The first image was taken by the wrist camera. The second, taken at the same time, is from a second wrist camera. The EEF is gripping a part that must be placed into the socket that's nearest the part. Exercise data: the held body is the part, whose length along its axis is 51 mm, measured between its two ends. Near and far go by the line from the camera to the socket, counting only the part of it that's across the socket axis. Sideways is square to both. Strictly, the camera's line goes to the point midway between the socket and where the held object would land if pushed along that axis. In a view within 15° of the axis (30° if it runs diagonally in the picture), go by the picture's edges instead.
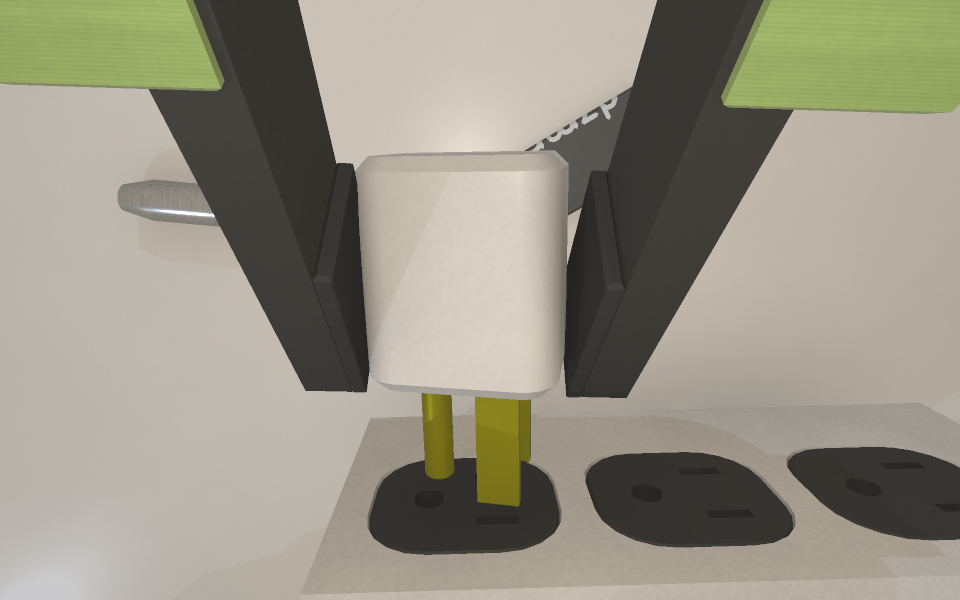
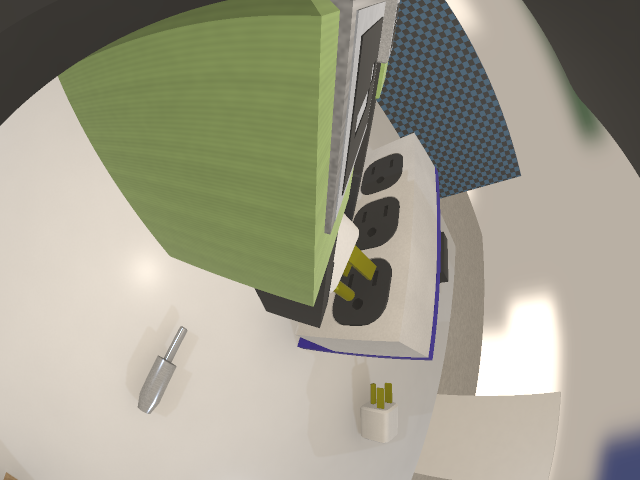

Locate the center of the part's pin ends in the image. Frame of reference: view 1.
x=474, y=476
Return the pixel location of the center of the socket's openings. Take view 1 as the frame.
x=464, y=498
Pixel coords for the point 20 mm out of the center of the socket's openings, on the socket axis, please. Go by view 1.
x=461, y=383
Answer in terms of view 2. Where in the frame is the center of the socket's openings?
x=360, y=290
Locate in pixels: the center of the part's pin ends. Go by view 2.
x=355, y=283
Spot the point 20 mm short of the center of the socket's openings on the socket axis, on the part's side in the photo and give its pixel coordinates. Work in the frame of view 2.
x=329, y=268
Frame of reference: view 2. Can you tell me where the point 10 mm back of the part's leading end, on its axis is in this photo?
x=341, y=271
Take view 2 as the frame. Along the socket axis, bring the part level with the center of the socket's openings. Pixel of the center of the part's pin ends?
x=361, y=287
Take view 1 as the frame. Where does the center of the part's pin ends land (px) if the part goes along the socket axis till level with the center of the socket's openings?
x=475, y=497
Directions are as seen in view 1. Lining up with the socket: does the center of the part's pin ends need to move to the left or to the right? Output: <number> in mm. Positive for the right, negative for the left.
-1.7
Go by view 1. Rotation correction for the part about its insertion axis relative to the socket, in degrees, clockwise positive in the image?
-13
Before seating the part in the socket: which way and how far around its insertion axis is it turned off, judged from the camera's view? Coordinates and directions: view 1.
clockwise 13°
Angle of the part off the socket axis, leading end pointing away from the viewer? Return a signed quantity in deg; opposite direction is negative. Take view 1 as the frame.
2
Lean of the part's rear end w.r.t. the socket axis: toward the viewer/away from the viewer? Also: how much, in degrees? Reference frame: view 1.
2 deg toward
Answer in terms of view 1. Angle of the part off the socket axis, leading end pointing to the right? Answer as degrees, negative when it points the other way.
0
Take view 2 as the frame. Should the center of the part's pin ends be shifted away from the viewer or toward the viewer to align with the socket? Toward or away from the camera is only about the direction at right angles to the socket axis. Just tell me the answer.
toward
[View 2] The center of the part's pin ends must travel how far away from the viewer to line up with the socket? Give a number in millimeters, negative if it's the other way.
-1.0
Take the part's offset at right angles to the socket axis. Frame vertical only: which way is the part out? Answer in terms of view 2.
Toward the top
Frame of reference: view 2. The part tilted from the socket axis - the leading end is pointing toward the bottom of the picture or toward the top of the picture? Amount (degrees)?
1 deg down
